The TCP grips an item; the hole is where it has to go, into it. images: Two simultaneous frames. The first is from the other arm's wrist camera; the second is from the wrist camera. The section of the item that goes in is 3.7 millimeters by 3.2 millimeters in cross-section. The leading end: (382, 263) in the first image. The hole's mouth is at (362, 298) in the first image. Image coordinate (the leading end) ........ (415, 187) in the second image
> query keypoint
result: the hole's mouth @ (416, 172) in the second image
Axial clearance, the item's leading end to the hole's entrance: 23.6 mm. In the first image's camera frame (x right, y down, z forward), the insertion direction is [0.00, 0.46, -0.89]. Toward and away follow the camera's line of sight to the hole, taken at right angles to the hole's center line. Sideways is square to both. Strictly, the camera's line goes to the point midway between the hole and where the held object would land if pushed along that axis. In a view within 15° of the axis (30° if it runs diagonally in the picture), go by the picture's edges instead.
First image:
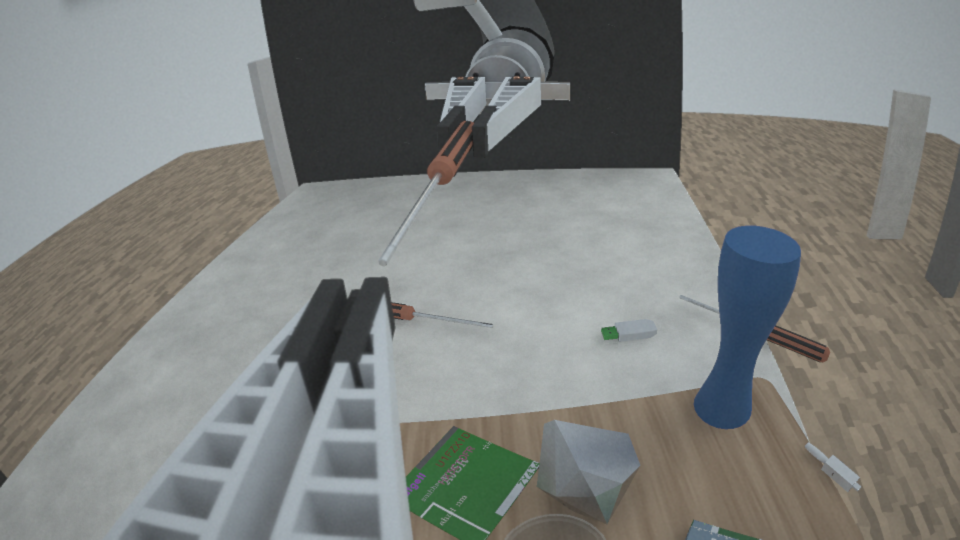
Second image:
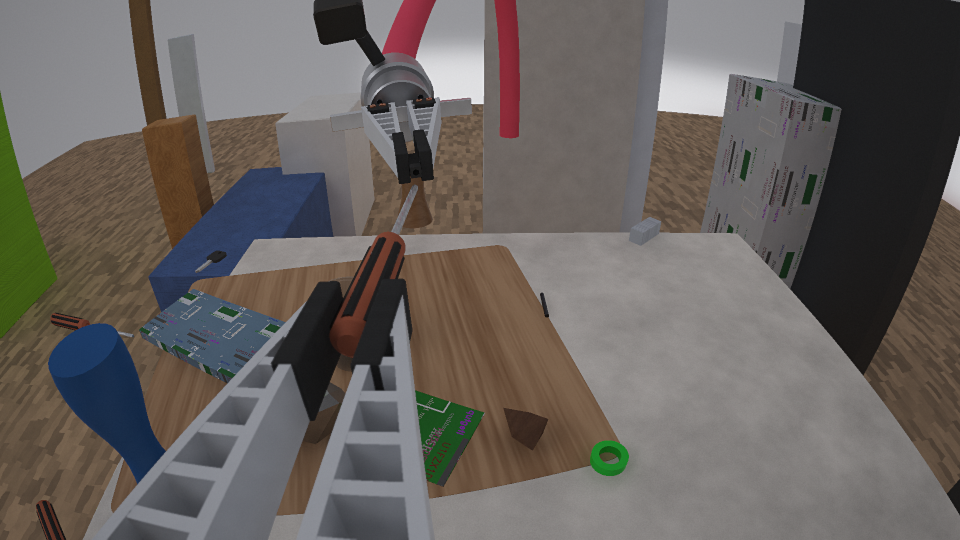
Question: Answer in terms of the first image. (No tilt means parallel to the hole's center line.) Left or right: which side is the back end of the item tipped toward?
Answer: Right
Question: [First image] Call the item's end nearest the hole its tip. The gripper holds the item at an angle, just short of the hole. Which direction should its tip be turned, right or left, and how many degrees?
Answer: Right, 7 degrees
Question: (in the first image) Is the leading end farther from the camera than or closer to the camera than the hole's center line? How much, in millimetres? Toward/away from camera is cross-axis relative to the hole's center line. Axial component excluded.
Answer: closer, 2.3 mm
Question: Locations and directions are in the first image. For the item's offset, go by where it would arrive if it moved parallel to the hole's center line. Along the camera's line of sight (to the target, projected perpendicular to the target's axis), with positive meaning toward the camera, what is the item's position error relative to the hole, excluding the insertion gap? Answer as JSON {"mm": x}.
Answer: {"mm": 2.3}
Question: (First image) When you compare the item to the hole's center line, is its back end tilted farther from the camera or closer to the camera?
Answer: closer
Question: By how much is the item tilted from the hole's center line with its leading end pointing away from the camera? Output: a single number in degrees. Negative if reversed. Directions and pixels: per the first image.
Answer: 13
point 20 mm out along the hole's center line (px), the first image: (373, 270)
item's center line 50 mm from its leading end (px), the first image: (422, 200)
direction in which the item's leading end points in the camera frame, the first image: [-0.21, 0.57, -0.79]
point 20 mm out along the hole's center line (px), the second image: (419, 186)
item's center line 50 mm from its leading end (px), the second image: (400, 219)
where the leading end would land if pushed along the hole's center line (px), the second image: (411, 171)
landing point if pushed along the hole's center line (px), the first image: (370, 295)
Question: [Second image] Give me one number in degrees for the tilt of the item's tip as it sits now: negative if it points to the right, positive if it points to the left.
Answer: -11°
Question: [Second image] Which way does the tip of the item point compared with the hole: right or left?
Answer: Right
